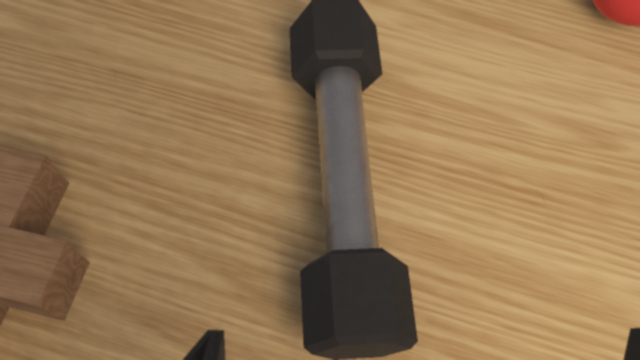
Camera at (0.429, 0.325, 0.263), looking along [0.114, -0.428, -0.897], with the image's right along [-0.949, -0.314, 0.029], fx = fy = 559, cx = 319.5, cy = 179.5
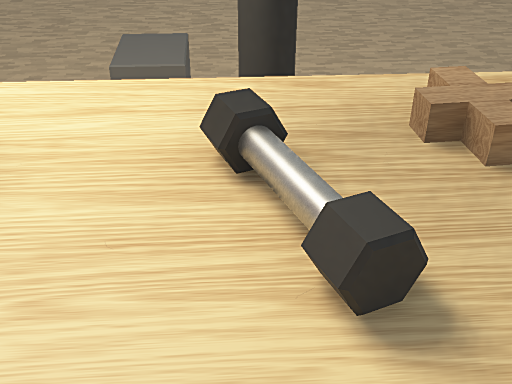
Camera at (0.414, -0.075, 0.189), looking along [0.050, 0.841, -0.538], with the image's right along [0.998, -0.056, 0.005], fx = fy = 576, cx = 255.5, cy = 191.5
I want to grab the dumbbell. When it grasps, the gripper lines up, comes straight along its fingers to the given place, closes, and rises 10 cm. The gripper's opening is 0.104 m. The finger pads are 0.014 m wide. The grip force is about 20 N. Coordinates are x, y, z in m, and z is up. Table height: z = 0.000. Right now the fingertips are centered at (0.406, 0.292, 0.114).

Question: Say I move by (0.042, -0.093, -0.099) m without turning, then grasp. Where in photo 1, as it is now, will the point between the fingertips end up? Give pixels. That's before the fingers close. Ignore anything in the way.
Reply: (349, 173)

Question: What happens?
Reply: It's held firmly, and lifts cleanly.

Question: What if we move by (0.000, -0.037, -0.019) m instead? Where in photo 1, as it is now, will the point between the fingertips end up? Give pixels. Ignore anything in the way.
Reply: (442, 247)
